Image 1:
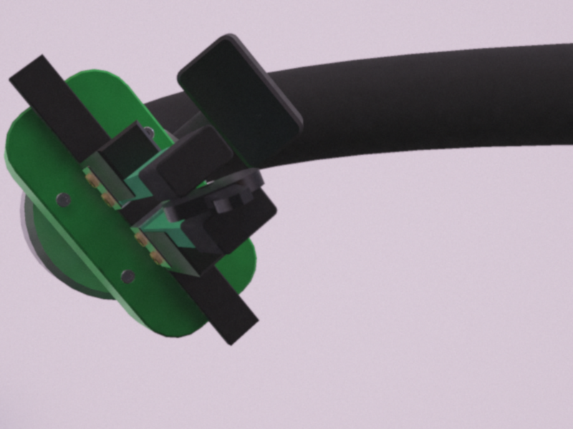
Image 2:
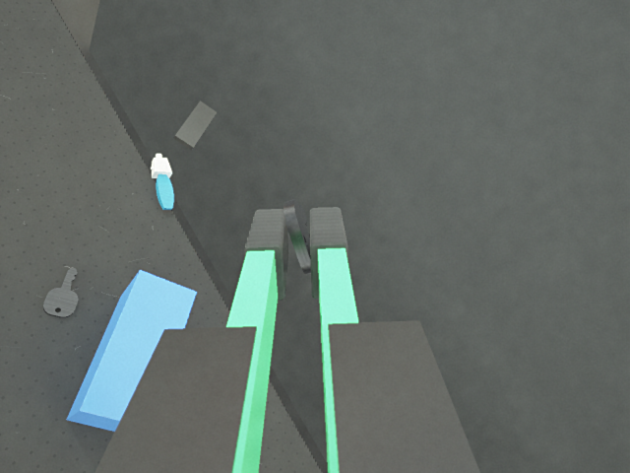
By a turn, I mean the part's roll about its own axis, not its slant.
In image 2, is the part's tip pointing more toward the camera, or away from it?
Away
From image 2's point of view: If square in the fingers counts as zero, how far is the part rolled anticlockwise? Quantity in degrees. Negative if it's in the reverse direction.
+16
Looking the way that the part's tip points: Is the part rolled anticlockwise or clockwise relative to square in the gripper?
Anticlockwise
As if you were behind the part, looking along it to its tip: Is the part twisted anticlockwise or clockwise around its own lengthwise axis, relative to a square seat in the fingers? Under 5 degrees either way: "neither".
Anticlockwise
